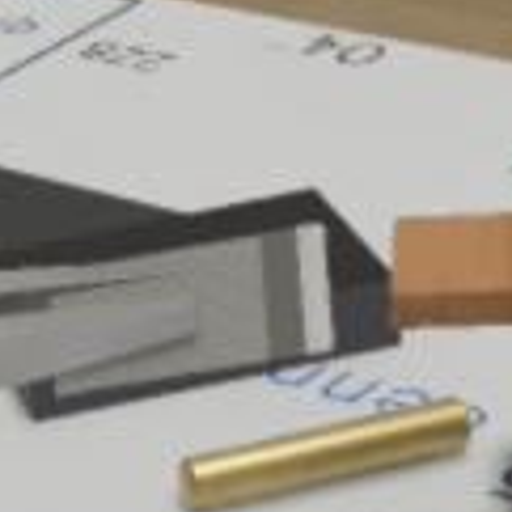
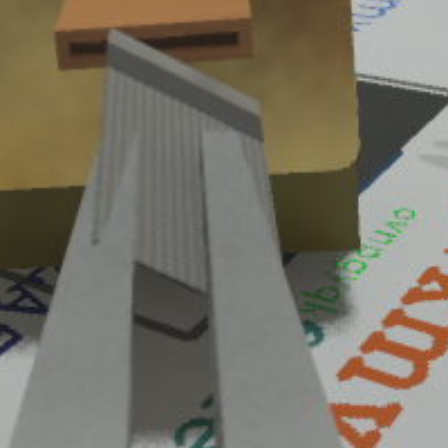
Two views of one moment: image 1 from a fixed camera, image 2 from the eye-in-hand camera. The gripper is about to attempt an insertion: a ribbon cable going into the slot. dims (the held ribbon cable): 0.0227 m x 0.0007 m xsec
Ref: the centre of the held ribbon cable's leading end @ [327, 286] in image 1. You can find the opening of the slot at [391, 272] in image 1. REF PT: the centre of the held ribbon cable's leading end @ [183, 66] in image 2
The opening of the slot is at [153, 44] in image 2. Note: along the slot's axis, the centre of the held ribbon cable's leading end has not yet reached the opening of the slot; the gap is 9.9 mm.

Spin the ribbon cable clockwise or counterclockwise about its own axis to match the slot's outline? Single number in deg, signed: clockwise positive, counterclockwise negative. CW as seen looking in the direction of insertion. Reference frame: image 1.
-34
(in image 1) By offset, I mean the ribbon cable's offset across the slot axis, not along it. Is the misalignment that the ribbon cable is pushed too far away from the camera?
No
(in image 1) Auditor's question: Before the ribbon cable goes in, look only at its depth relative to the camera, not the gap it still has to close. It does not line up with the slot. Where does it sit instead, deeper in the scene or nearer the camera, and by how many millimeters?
Nearer the camera, 4.1 mm
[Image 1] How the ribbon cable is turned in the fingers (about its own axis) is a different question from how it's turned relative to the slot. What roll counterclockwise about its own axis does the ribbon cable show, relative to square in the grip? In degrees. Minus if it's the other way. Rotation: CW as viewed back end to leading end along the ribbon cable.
-29
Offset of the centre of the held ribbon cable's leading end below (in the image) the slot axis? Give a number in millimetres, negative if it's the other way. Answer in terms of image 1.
1.8
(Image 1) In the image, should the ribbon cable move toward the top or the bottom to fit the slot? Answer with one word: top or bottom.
top
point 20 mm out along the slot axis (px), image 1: [264, 277]
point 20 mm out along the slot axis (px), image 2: [147, 100]
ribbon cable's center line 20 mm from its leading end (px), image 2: [187, 150]
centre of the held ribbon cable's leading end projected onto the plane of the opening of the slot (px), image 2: [185, 41]
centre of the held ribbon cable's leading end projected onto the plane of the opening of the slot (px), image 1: [391, 283]
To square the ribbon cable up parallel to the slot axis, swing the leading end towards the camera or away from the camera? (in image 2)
away
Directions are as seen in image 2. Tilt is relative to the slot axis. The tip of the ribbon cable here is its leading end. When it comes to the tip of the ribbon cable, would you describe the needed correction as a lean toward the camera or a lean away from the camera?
Away
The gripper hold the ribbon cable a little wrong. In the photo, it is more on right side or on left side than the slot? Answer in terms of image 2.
Right side
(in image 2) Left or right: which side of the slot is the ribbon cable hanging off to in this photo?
right
